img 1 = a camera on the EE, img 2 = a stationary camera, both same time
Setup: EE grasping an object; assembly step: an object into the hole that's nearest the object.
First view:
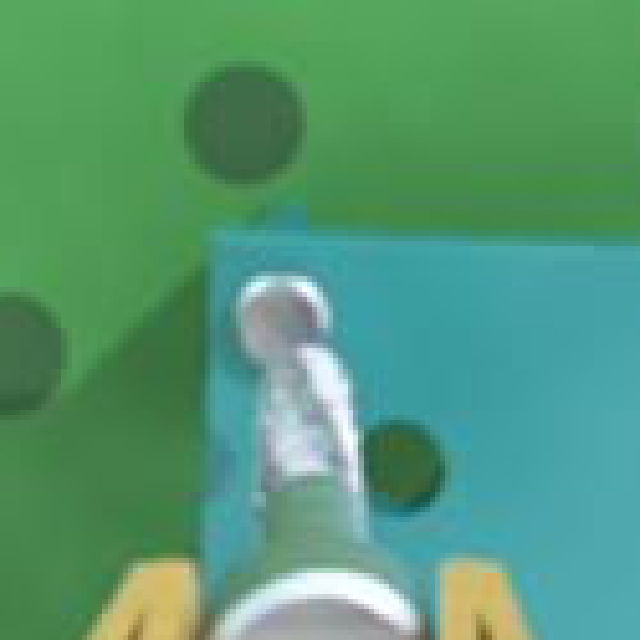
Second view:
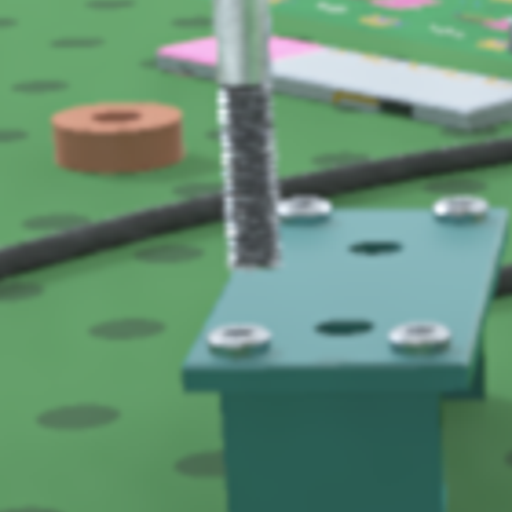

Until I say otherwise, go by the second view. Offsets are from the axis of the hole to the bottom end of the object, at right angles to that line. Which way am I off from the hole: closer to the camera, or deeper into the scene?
Closer to the camera.

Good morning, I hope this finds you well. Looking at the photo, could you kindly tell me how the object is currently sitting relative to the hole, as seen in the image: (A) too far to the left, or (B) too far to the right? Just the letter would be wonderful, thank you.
A

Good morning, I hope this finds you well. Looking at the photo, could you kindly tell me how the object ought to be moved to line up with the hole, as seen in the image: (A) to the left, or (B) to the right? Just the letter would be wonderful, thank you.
B

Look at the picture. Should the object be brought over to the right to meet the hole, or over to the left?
right

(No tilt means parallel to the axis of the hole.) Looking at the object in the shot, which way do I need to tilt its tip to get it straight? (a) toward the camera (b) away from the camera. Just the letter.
b

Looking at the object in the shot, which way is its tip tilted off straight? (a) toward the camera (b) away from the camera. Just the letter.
a
